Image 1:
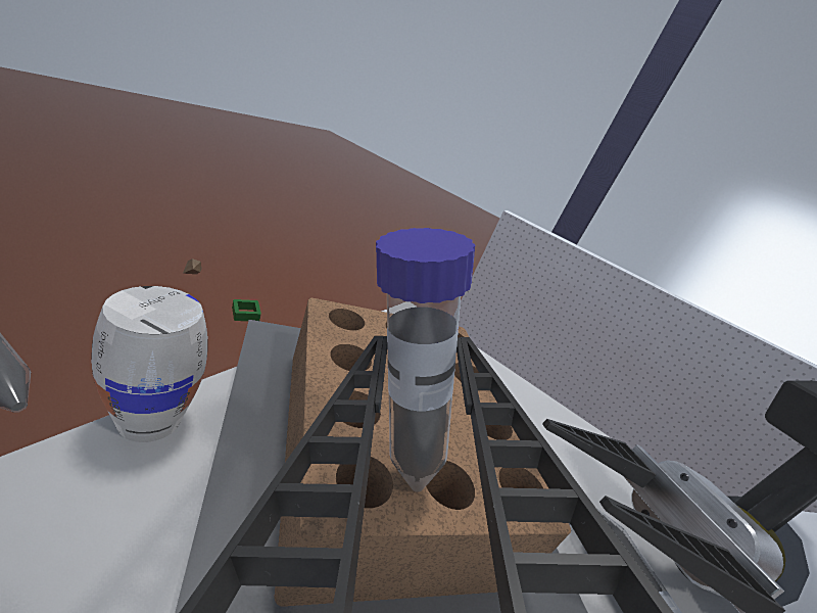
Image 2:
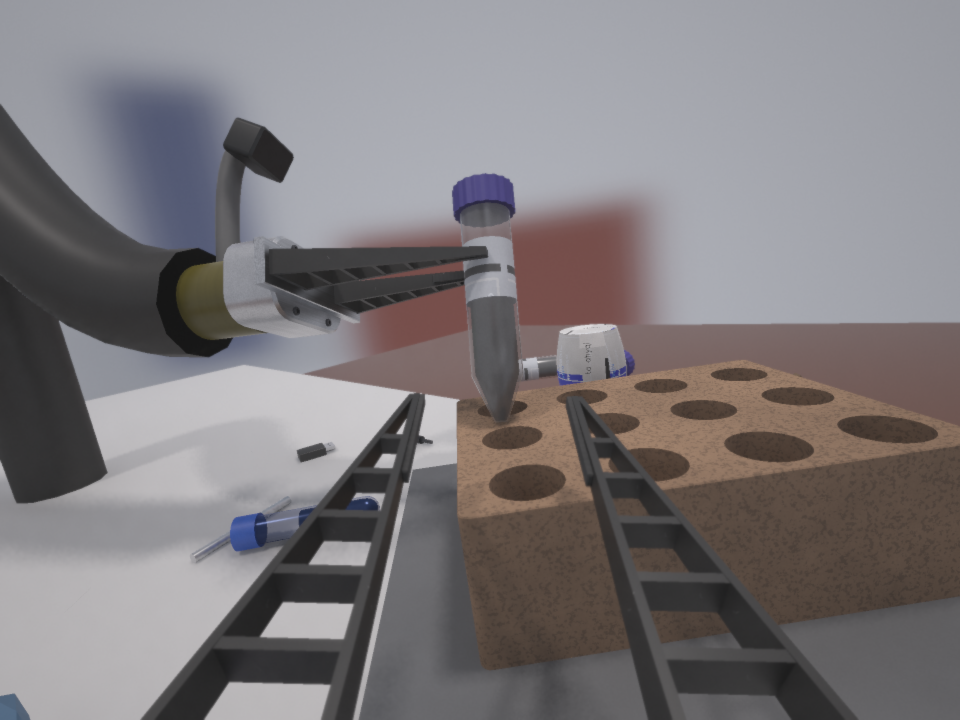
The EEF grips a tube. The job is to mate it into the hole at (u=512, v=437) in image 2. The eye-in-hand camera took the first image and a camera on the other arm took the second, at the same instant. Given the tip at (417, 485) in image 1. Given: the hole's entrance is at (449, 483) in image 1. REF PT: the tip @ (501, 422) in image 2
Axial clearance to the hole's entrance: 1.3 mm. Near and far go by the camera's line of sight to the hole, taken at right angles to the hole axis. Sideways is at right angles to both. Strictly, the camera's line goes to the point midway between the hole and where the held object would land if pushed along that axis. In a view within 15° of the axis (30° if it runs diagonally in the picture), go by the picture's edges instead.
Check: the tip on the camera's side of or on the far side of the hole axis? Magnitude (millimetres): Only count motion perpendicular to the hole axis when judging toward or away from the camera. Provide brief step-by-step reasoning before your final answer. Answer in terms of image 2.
Image 2: tip at (501, 422), hole at (512, 437)
Image 1: tip at (417, 485), hole at (449, 483)
Let g be the gap along the axis, d the offset away from image 2's camera, and s the offset to the right in image 2
s ≈ -4.4 mm
In image 2 it looks 8.4 mm out along the axis: 0.93 g + 0.36 d = 8.4
In image 1 it looks -12.7 mm across the axis (right is positive): -0.78 d - 0.63 s = -12.7
Solving: g = 1.4 mm, d = 19.8 mm
Answer: 19.8 mm to the far side
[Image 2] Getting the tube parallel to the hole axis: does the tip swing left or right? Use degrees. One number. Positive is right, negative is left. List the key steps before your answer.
Tip at (501, 422)
50 mm back along its center line: (493, 329)
If it were straight, that would be at (489, 329)
The difference has a component of 4.4 px right
At about 1.9 px/mm, that's 4.4 / 1.9 = 2.3 mm
Its rear end leans asin(2.3 / 50) = 3° that way, so its tip points left
Answer: 3
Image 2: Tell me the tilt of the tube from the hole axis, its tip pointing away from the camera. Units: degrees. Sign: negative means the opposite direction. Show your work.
If it were straight, the tube would be seen about 71° from end-on
It's seen about 89° from end-on
Its rear end leans 89 - 71 = 18° away from the camera, so its tip points towards the camera
Answer: -18
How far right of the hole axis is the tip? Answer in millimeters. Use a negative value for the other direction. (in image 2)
-4.4
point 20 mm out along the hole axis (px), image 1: (464, 459)
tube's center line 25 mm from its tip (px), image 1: (418, 452)
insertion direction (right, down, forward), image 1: [-0.34, 0.82, 0.46]
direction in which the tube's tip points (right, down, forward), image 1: [-0.01, 0.87, 0.48]
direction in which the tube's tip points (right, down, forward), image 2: [0.08, 0.99, -0.13]
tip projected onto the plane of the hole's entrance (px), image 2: (501, 424)
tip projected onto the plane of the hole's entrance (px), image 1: (416, 487)
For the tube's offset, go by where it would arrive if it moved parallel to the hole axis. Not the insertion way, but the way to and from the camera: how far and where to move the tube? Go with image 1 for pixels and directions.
15.4 mm farther from the camera
